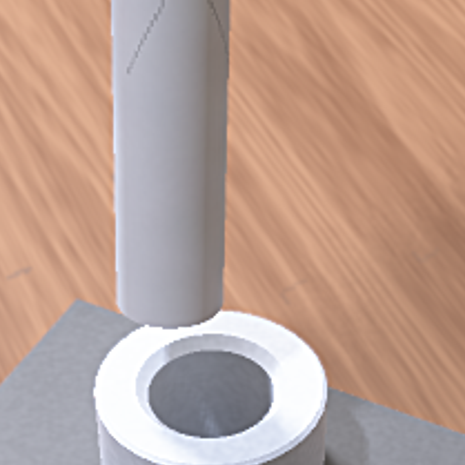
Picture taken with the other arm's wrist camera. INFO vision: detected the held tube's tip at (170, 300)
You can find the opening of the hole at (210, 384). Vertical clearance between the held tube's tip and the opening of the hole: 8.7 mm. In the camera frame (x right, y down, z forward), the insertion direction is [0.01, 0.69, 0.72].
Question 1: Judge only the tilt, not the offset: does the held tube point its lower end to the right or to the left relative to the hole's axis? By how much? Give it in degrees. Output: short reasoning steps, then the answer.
Lower end at (170, 300)
20 mm back along its center line: (170, 84)
If it were straight, that would be at (161, 104)
The difference has a component of 9.9 px to the right
At about 12.76 px/mm, that's 9.9 / 12.76 = 0.8 mm
Its rear end leans asin(0.8 / 20) = 2° that way, so its lower end points to the left
Answer: 2° left

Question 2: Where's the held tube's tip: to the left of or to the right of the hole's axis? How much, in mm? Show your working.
Lower end at (170, 300), hole at (210, 384)
Gap along the axis ≈ 8.7 mm
Pushed straight in, it lands at (173, 373)
Its miss has a component of 37.0 px to the left
Scale that way ≈ 11.22 px/mm
Offset = 37.0 / 11.22 = 3.3 mm
Answer: 3.3 mm left

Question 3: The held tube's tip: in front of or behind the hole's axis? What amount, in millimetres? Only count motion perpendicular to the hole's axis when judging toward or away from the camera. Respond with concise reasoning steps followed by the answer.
Lower end at (170, 300), hole at (210, 384)
Gap along the axis ≈ 8.7 mm
Pushed straight in, it lands at (173, 373)
Its miss has a component of 11.8 px away from the viewer
Scale that way ≈ 7.71 px/mm
Offset = 11.8 / 7.71 = 1.5 mm
Answer: 1.5 mm behind

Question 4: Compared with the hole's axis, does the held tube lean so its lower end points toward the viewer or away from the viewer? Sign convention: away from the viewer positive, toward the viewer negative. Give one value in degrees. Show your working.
Lower end at (170, 300)
20 mm back along its center line: (170, 84)
If it were straight, that would be at (161, 104)
The difference has a component of 23.3 px away from the viewer
At about 7.34 px/mm, that's 23.3 / 7.34 = 3.2 mm
Its rear end leans asin(3.2 / 20) = 9° that way, so its lower end points toward the viewer
Answer: -9
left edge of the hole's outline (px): (147, 386)
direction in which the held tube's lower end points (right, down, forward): [-0.02, 0.80, 0.60]
